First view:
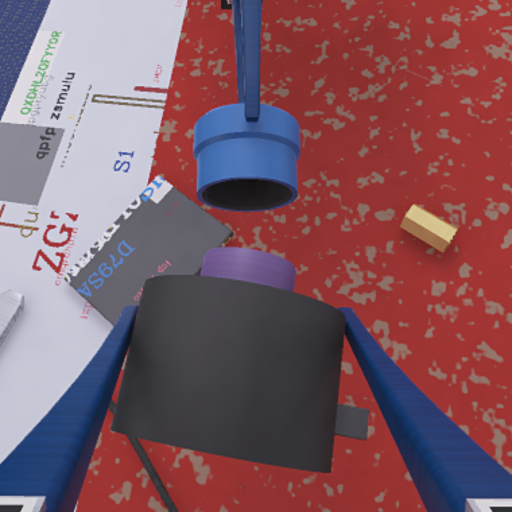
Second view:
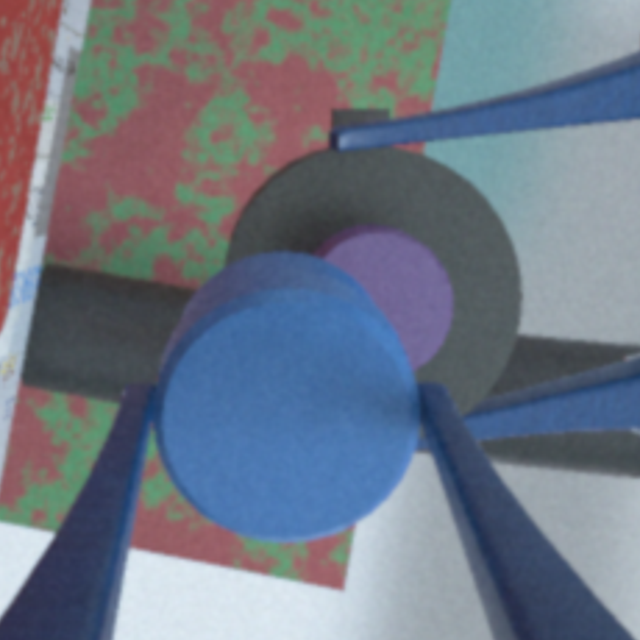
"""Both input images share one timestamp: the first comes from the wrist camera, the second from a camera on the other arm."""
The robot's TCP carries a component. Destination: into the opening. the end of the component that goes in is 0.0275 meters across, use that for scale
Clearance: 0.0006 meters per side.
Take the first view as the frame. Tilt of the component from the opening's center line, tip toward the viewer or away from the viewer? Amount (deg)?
1 degree away

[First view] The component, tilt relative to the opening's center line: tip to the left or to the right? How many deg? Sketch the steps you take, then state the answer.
Tip at x=250, y=261
50 mm back along its center line: x=220, y=445
If it were straight, that would be at x=252, y=448
The difference has a component of 32.0 px to the left
At about 3.81 px/mm, that's 32.0 / 3.81 = 8.4 mm
Its rear end leans asin(8.4 / 50) = 10° that way, so its tip points to the right
So: 10 degrees right

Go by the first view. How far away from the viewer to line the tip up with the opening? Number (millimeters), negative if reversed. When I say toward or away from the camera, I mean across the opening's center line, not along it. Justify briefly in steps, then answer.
The first view: tip at x=250, y=261, opening at x=247, y=195
The second view: tip at x=378, y=305, opening at x=281, y=356
Let g be the gap along the axis, d the offset away from the first view's camera, and s the offset to the right in the first view
s ≈ 0.8 mm
In the first view it looks 19.2 mm out along the axis: 0.94 g + 0.34 d = 19.2
In the second view it looks 18.3 mm across the axis (right is positive): -0.99 d + 0.14 s = 18.3
Solving: g = 27.1 mm, d = -18.4 mm
So: 18.4

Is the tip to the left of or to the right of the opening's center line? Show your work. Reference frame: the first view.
Tip at x=250, y=261, opening at x=247, y=195
Gap along the axis ≈ 27.2 mm
Pushed straight in, it lands at x=249, y=175
Its miss has a component of 2.6 px to the right
Scale that way ≈ 3.07 px/mm
Offset = 2.6 / 3.07 = 0.8 mm
So: right
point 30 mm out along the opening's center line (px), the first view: x=247, y=283
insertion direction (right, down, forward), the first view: [0.01, -0.92, 0.38]
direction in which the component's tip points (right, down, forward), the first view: [0.17, -0.91, 0.38]
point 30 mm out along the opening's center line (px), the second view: x=276, y=300
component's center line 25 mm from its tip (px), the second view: x=365, y=288
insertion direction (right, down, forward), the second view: [0.00, 0.17, -0.99]
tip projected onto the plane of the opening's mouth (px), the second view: x=396, y=357
